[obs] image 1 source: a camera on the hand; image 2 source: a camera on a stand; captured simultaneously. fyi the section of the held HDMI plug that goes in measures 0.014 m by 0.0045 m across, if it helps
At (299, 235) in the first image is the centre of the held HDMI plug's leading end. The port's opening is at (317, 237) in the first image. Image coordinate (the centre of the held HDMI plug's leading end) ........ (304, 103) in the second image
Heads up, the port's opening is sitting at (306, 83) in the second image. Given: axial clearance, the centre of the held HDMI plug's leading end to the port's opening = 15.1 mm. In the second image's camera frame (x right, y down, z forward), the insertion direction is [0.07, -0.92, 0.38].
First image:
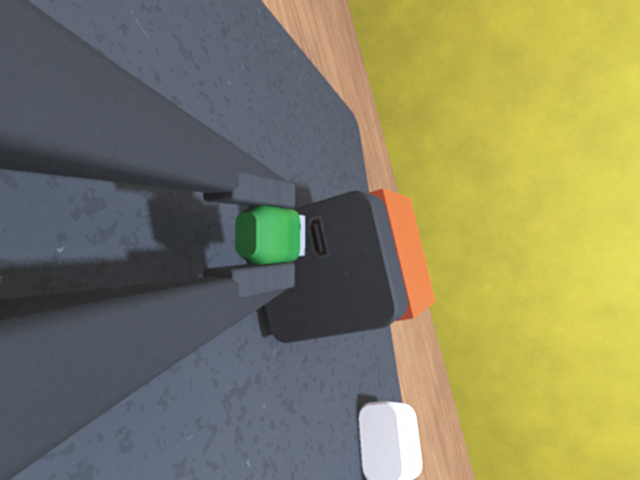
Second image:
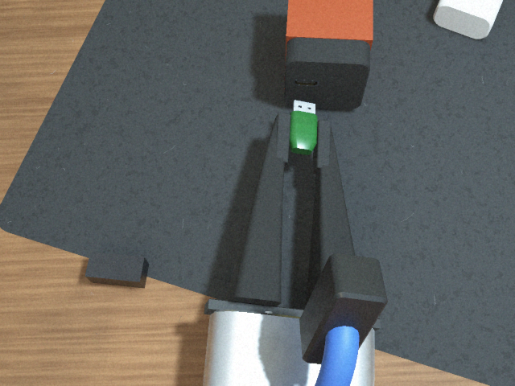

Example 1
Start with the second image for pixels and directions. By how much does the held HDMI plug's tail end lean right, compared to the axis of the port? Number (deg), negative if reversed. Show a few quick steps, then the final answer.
Leading end at (304, 103)
30 mm back along its center line: (301, 145)
If it were straight, that would be at (301, 145)
The difference has a component of 0.0 px left
At about 1.63 px/mm, that's 0.0 / 1.63 = 0.0 mm
Its tail end leans asin(0.0 / 30) = 0° that way
Final answer: 0
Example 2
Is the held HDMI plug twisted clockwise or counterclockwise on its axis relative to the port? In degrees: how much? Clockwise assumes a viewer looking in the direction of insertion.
clockwise, 14 degrees
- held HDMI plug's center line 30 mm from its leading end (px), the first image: (254, 234)
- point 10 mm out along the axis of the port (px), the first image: (306, 237)
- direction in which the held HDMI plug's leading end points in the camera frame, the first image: [0.40, 0.00, 0.92]
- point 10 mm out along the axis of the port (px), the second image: (305, 96)
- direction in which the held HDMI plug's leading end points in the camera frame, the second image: [0.07, -0.91, 0.40]
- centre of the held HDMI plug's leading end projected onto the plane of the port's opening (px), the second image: (305, 83)
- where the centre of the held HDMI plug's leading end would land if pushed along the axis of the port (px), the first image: (317, 235)
